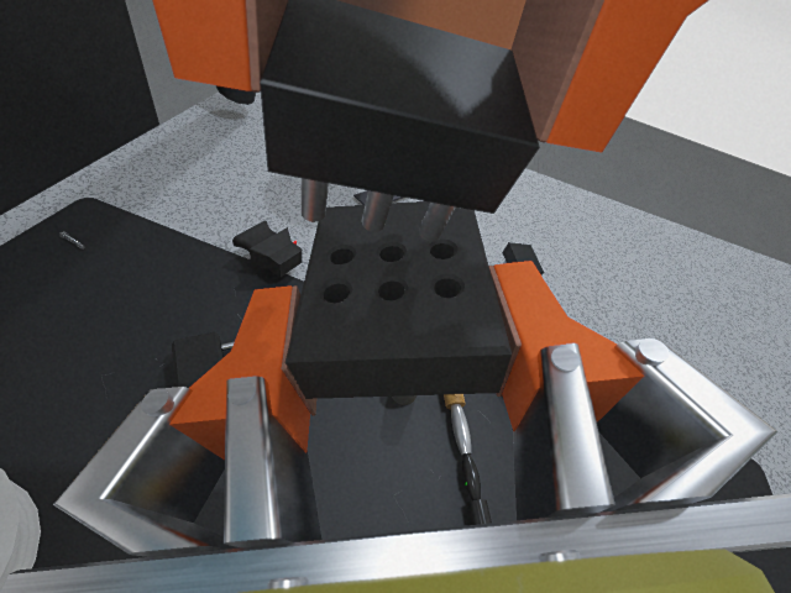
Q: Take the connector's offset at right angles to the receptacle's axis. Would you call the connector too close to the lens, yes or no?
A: No
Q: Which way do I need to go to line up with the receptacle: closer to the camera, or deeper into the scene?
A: Closer to the camera.
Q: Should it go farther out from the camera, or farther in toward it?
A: Farther in toward the camera, 7 mm.
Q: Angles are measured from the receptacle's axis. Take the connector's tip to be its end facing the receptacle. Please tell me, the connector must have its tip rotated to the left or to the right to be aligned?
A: To the right.
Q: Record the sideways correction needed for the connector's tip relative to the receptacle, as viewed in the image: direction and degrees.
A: Right, 16°
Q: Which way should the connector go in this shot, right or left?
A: It should go right.
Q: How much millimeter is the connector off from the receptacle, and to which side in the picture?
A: 2 mm to the left
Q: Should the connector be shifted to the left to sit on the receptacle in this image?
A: No
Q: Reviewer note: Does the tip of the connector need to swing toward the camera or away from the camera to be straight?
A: The tip needs to swing 14° toward the camera.
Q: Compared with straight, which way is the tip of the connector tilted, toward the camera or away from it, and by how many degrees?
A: Away from the camera, 14°
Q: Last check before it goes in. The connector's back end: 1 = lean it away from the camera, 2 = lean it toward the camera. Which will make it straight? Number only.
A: 1
